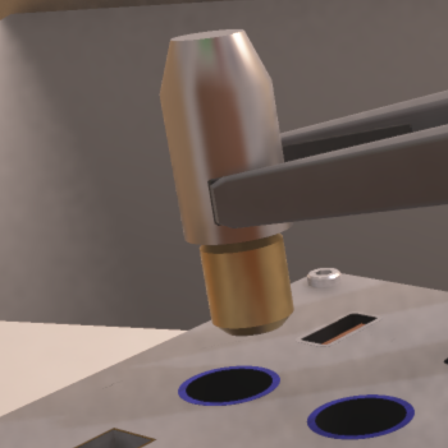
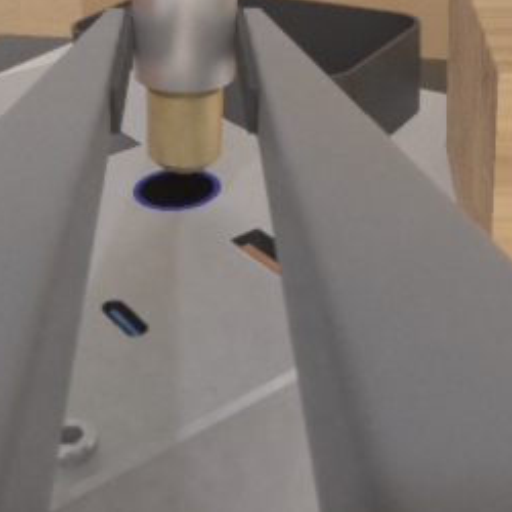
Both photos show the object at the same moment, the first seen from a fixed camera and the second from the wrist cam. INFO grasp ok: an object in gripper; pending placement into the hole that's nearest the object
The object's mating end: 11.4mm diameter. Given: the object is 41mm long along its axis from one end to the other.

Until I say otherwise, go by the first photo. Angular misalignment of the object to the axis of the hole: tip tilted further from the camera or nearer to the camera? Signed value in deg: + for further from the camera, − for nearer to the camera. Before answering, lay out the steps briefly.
Tip at (255, 326)
30 mm back along its center line: (220, 115)
If it were straight, that would be at (230, 116)
The difference has a component of 3.2 px further from the camera
At about 1.57 px/mm, that's 3.2 / 1.57 = 2.0 mm
Its top leans asin(2.0 / 30) = 4° that way, so its tip points nearer to the camera
So: -4

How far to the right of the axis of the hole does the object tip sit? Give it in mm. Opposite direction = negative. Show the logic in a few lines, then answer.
Tip at (255, 326), hole at (229, 385)
Gap along the axis ≈ 7.2 mm
Pushed straight in, it lands at (260, 374)
Its miss has a component of 32.3 px to the right
Scale that way ≈ 7.27 px/mm
Offset = 32.3 / 7.27 = 4.4 mm
So: 4.4

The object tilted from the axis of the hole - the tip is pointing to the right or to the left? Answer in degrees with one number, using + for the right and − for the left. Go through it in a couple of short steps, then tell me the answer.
Tip at (255, 326)
30 mm back along its center line: (220, 115)
If it were straight, that would be at (230, 116)
The difference has a component of 9.5 px to the left
At about 7.61 px/mm, that's 9.5 / 7.61 = 1.2 mm
Its top leans asin(1.2 / 30) = 2° that way, so its tip points to the right
So: 2

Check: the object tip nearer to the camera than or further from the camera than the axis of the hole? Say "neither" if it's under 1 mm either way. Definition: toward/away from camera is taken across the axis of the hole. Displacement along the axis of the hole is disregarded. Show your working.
The first photo: tip at (255, 326), hole at (229, 385)
The second photo: tip at (184, 161), hole at (176, 188)
Let g be the gap along the axis, d the offset away from the first photo's camera, and s the offset to the right in the first photo
s ≈ 4.4 mm
In the first photo it looks 7.6 mm out along the axis: 0.93 g + 0.38 d = 7.6
In the second photo it looks 1.5 mm across the axis (right is positive): 0.97 d - 0.25 s = 1.5
Solving: g = 7.1 mm, d = 2.7 mm
So: further
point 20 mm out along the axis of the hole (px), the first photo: (212, 248)
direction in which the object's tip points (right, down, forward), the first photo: [0.11, 0.96, 0.27]
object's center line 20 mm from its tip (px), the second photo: (184, 35)
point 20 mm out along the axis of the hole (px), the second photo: (166, 71)
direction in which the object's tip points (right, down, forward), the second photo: [0.00, 0.95, 0.31]
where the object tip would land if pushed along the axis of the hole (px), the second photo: (187, 203)
